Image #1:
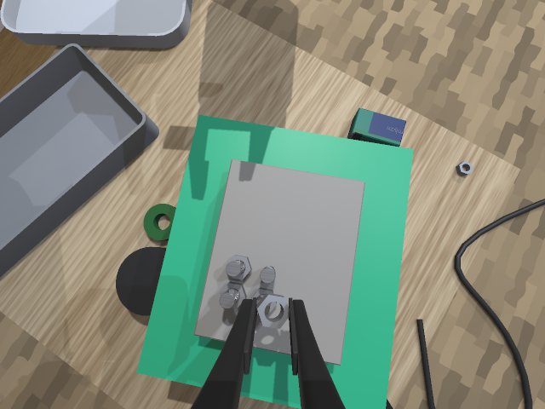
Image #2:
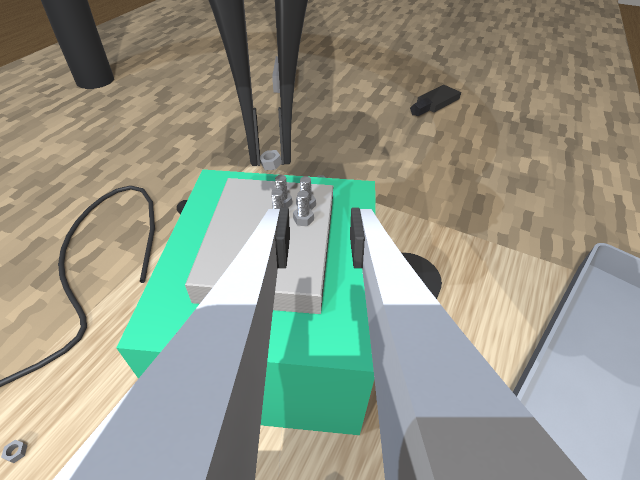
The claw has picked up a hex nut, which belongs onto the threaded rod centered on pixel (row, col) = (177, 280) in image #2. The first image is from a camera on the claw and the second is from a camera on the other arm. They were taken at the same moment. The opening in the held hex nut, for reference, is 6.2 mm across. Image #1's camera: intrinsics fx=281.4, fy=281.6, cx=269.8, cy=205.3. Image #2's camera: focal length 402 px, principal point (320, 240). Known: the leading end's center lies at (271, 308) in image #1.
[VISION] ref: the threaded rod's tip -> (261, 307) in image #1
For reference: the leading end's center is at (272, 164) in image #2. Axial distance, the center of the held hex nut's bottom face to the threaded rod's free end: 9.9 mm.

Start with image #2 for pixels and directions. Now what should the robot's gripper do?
Swing the hex nut's tail end 11° right, pivoting on its leading end. Shift the hex nut 3.9 mm right and 1.5 mm farther from the camera. Then guide it straight on.
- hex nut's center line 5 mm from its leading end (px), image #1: (274, 311)
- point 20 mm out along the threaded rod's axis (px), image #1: (257, 320)
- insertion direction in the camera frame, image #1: [0.03, 0.17, 0.99]
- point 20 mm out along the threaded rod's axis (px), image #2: (278, 145)
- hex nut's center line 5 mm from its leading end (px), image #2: (269, 156)
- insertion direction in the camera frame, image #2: [-0.01, 0.69, 0.73]
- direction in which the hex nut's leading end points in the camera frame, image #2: [0.17, 0.67, 0.72]
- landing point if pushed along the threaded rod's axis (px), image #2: (273, 180)
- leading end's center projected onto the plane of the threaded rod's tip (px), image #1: (272, 303)
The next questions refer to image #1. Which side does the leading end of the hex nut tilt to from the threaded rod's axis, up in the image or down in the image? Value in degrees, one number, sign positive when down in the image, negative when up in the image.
0
